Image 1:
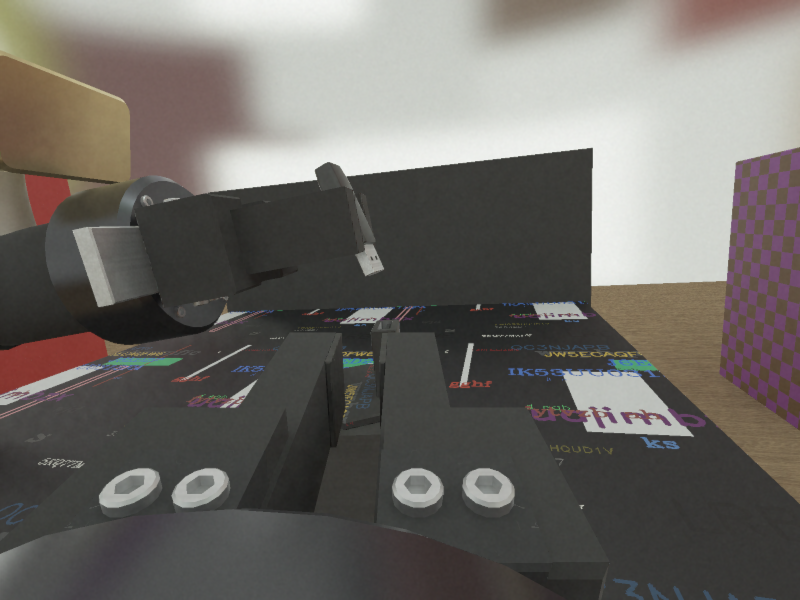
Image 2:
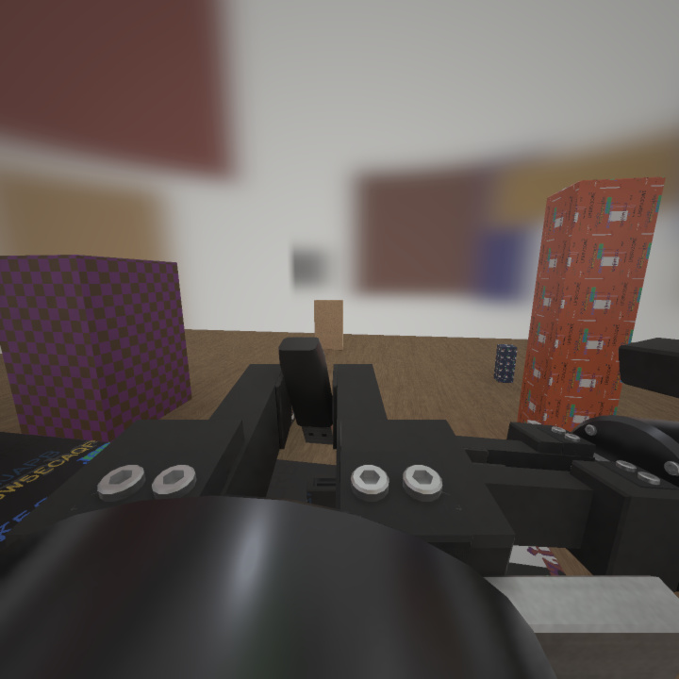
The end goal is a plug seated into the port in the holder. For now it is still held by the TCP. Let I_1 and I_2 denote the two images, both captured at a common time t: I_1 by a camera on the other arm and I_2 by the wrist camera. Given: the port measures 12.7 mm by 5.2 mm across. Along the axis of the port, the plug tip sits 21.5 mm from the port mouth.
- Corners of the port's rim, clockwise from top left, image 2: (313, 478), (342, 478), (343, 486), (312, 486)

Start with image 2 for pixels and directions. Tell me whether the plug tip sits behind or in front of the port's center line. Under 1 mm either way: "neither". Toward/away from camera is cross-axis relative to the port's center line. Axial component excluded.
In front

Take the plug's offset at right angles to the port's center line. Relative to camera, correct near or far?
Far
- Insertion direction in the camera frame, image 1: [0.08, 0.98, 0.19]

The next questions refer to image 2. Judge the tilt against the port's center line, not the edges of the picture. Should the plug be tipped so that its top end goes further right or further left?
right

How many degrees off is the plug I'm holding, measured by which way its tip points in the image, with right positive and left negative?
8°

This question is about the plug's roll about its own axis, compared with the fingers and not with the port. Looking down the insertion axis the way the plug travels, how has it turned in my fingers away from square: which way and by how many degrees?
Clockwise, 10 degrees
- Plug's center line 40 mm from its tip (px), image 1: (334, 183)

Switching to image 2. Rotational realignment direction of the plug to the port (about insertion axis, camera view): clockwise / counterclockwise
counterclockwise
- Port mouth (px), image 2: (328, 482)
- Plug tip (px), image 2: (321, 439)
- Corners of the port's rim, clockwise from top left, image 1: (381, 321), (392, 320), (389, 328), (377, 329)

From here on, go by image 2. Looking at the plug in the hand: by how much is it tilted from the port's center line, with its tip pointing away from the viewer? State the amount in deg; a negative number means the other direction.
20
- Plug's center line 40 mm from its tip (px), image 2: (302, 360)
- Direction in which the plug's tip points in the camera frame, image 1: [0.41, 0.91, 0.03]

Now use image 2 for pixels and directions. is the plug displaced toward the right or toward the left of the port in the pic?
toward the left

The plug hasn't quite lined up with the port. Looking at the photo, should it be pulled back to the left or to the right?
It should be pulled back to the right.
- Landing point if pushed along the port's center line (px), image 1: (379, 323)
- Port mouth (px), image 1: (385, 324)
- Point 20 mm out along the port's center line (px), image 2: (327, 439)
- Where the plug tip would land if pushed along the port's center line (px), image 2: (321, 486)
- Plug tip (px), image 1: (375, 273)
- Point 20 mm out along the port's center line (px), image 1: (380, 277)

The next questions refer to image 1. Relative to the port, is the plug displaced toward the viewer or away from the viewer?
Away from the viewer

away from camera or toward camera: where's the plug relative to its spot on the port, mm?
away from camera, 2.8 mm
